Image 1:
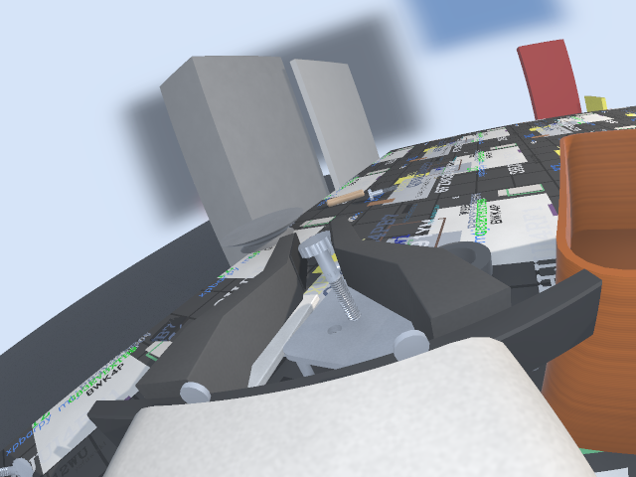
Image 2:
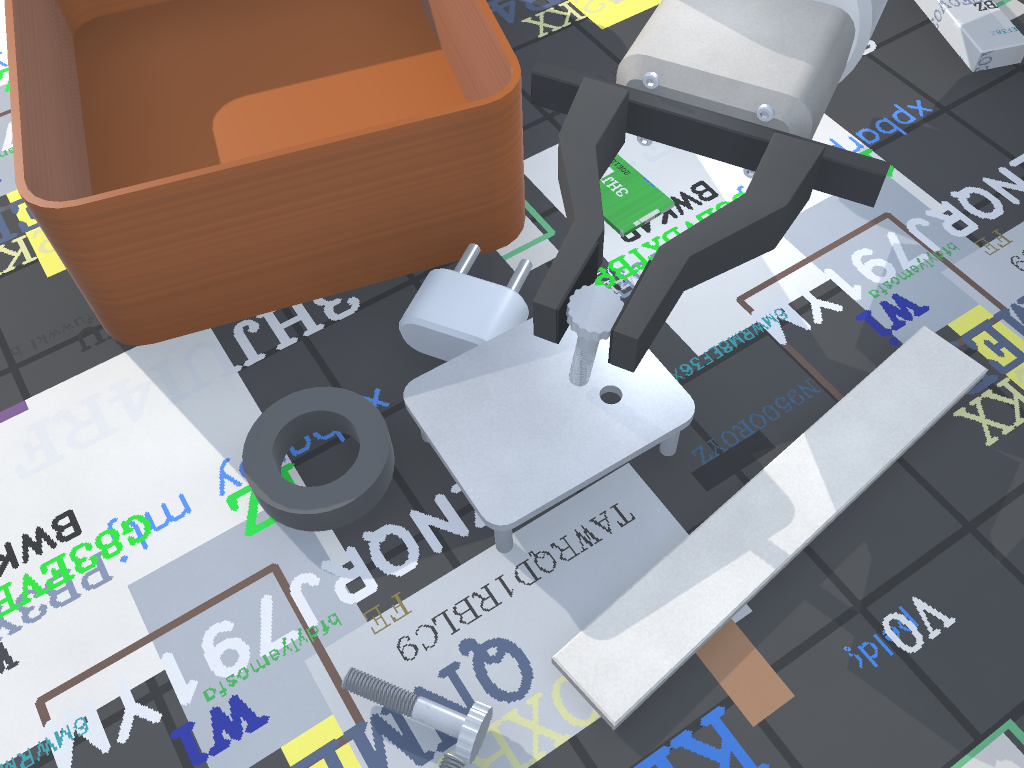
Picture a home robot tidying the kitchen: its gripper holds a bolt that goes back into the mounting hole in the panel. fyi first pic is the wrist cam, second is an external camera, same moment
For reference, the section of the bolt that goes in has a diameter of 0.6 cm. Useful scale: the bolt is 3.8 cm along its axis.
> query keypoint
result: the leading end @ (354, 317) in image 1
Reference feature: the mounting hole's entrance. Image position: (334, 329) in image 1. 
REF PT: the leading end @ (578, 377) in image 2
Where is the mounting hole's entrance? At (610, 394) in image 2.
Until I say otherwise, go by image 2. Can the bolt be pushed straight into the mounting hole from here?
No. Tilt the bolt's top 6 deg left and 7 deg away from the camera, pivoting on its leading end. Shift the bolt 9.4 mm right and 3.1 mm towards the camera. Then guide it straight in.
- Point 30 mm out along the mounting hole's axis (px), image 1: (310, 269)
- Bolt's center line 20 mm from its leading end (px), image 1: (334, 278)
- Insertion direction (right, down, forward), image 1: [0.33, 0.90, 0.28]
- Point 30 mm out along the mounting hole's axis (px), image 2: (617, 330)
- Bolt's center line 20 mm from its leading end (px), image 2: (587, 343)
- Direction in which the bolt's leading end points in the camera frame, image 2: [-0.05, 0.45, 0.89]
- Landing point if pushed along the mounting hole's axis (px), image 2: (578, 383)
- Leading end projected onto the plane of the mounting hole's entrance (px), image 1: (356, 322)
